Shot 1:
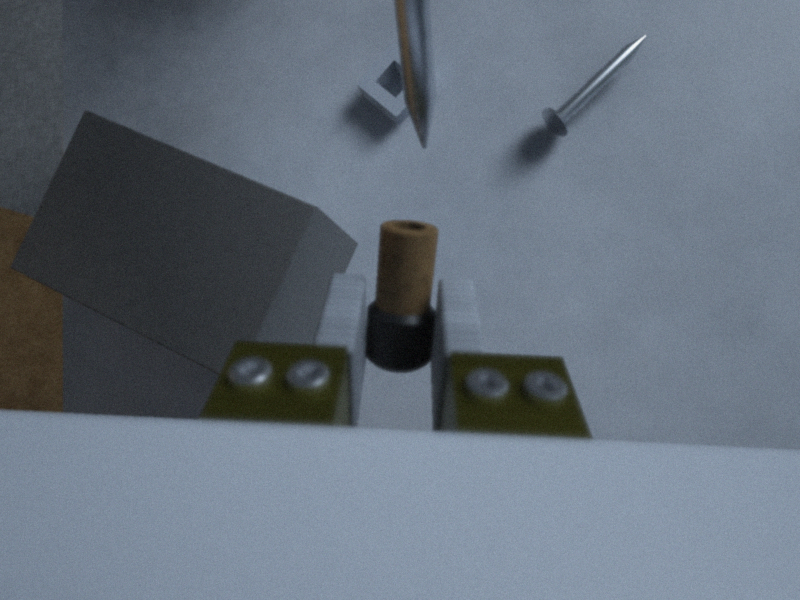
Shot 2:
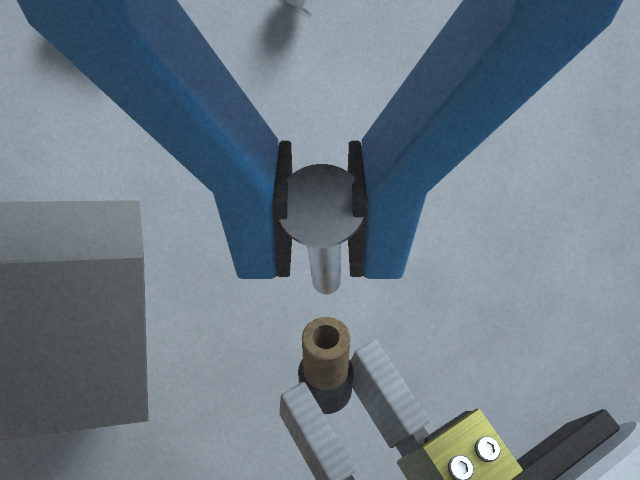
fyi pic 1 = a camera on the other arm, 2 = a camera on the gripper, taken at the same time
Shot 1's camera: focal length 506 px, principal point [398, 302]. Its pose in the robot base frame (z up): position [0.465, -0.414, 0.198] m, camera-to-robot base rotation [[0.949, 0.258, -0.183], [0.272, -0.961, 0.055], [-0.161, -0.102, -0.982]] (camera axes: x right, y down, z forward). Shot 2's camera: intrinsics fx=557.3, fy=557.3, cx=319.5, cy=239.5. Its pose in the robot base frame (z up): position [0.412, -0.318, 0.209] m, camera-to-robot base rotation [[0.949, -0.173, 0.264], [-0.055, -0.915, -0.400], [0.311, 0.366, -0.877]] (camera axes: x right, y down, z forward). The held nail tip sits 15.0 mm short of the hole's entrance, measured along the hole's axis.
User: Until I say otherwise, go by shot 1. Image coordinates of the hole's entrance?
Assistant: [409, 226]
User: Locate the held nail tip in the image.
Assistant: [424, 147]
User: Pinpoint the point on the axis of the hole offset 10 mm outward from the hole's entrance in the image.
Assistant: [414, 174]
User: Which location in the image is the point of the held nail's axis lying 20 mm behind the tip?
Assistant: [414, 31]
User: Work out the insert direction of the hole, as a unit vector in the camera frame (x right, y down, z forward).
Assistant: [-0.08, 0.93, 0.36]
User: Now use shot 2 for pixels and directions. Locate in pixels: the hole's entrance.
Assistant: [326, 336]
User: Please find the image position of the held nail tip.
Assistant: [327, 292]
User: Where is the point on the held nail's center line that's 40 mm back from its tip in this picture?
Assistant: [322, 221]
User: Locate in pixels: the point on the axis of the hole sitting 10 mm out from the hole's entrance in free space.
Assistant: [326, 314]
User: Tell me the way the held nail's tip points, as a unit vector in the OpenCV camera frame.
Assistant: [0.03, 0.37, 0.93]
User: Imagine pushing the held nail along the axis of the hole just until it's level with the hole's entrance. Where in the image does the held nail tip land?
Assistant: [327, 327]
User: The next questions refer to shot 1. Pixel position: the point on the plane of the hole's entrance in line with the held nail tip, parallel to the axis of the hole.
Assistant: [417, 224]
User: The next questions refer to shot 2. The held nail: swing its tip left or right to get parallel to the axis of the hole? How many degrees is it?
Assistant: left, 1 degree
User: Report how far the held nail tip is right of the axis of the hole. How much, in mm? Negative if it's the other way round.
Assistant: 0
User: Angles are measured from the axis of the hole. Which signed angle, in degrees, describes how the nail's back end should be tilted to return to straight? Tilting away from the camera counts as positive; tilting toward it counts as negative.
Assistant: +18°
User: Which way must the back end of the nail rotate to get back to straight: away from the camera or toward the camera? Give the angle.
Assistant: Away from the camera, 18°
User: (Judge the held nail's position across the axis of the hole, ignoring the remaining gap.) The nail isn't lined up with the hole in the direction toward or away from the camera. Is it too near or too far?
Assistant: Too far
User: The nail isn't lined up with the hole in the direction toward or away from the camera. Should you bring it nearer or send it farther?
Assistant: Nearer
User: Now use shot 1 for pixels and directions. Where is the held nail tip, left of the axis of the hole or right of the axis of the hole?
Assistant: right
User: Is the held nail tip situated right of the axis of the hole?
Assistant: yes
